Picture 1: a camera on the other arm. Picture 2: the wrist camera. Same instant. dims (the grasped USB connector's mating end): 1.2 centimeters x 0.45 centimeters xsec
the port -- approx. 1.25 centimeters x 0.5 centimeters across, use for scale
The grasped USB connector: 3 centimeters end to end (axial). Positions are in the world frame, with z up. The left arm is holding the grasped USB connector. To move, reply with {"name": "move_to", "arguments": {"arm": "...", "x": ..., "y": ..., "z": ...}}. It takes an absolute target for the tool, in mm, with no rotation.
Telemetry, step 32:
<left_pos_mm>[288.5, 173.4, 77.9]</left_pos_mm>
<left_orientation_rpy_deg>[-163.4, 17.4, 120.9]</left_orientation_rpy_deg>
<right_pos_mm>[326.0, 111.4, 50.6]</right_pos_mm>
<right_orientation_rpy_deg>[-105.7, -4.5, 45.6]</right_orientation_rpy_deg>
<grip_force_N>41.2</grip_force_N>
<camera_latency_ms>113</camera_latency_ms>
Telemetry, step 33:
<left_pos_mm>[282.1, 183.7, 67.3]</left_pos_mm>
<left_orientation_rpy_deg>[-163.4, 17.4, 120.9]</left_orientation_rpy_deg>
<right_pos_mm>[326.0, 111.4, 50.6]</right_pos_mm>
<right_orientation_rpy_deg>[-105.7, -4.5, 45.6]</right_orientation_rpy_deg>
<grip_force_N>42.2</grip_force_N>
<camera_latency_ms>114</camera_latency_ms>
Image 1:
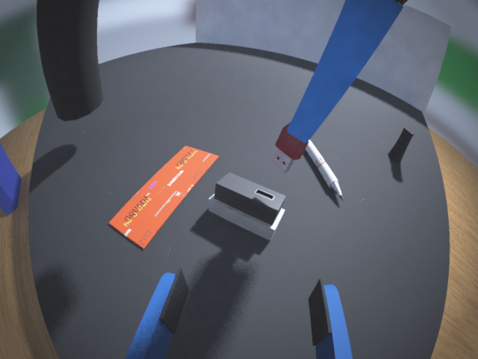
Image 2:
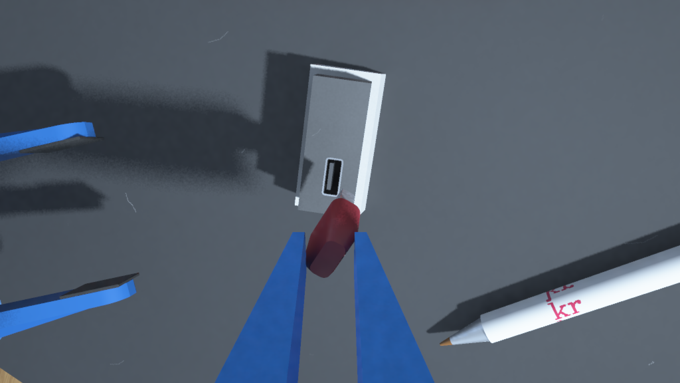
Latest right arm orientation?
[-105.7, -4.5, 45.6]

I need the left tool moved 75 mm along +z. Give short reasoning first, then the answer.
Now at [282.1, 183.7, 67.3]
Move by [0.0, 0.0, 75.0]
x: 282.1 + 0.0 = 282.1
y: 183.7 + 0.0 = 183.7
z: 67.3 + 75.0 = 142.3
So: {"name": "move_to", "arguments": {"arm": "left", "x": 282.1, "y": 183.7, "z": 142.3}}
